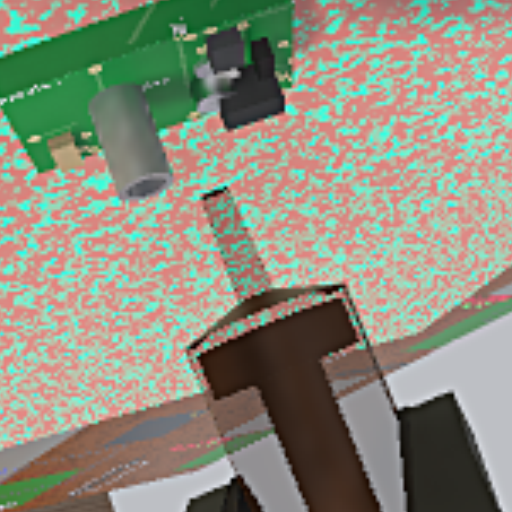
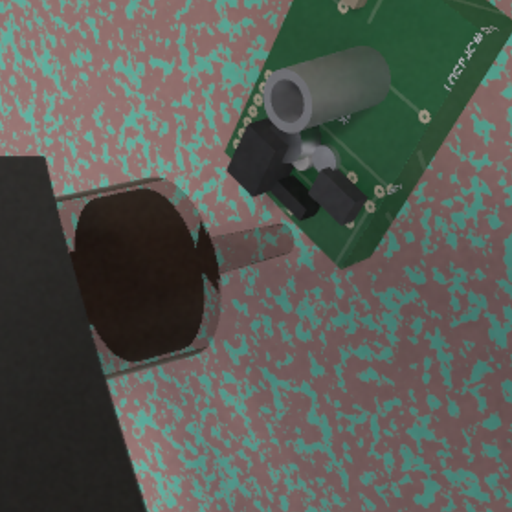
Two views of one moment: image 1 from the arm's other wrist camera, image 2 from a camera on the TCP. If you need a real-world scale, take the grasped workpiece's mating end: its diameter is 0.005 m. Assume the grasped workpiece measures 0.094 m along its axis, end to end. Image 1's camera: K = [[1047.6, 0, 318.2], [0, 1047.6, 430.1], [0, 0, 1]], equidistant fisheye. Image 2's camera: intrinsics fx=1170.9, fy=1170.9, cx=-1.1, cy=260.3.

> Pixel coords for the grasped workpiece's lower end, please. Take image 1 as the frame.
[214, 193]
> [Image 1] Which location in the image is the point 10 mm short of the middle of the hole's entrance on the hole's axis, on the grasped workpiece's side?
[167, 247]
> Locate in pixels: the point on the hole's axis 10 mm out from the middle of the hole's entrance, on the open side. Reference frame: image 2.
[233, 118]
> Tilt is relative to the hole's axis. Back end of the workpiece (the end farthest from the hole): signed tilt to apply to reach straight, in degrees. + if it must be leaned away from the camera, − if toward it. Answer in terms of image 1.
-9°
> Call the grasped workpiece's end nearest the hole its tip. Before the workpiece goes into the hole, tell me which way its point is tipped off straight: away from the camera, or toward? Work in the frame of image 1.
Toward
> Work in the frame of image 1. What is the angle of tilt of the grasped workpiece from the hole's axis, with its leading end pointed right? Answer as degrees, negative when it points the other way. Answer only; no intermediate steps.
-2
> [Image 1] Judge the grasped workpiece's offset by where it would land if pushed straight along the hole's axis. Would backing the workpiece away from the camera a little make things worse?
No
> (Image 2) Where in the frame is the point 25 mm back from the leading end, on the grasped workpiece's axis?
[116, 279]
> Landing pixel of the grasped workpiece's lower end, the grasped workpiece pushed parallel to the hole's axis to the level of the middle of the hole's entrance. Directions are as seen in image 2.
[337, 217]
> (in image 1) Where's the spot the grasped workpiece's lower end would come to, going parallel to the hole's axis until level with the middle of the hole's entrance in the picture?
[190, 127]
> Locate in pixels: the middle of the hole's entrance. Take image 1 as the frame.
[146, 187]
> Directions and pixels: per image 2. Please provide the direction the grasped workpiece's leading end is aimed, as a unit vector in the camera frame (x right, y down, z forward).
[0.90, -0.21, 0.38]
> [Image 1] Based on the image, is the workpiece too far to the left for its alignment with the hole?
No
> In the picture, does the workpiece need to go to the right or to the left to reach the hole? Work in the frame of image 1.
It needs to go to the left.
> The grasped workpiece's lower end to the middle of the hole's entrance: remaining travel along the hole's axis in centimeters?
1.02 cm
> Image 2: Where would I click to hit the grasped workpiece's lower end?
[284, 238]
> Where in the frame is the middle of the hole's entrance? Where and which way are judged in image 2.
[287, 101]
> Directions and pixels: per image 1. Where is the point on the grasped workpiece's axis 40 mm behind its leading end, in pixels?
[330, 475]
